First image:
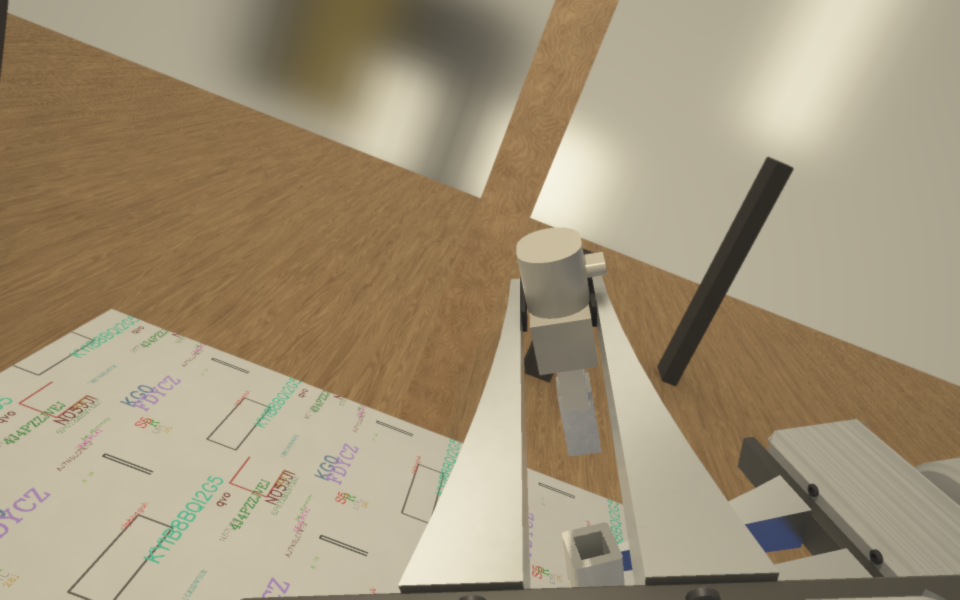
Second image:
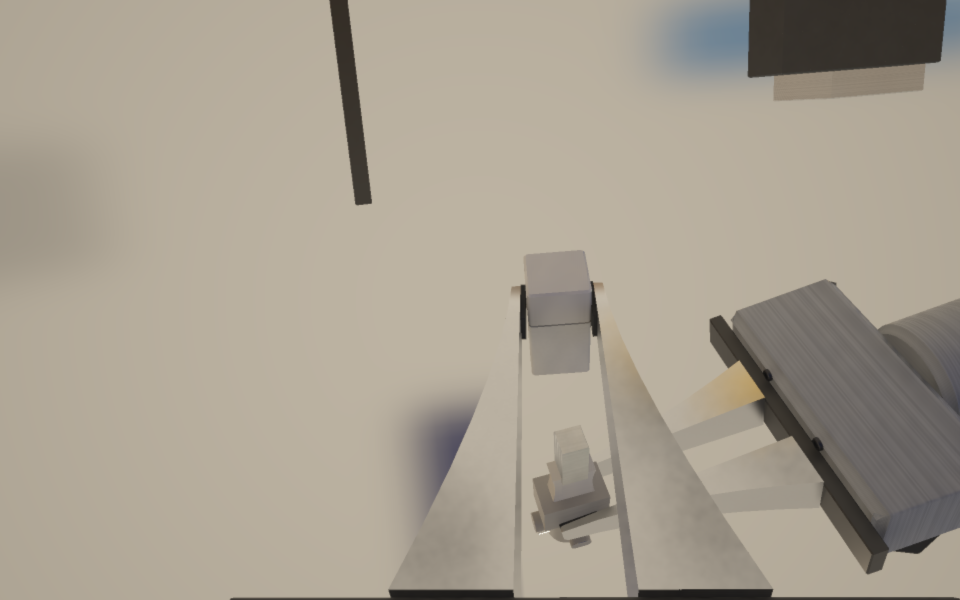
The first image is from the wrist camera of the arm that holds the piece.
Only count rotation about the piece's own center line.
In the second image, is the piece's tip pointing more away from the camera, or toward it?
Toward

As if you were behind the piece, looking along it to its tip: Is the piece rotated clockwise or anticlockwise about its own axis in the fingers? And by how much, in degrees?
0°
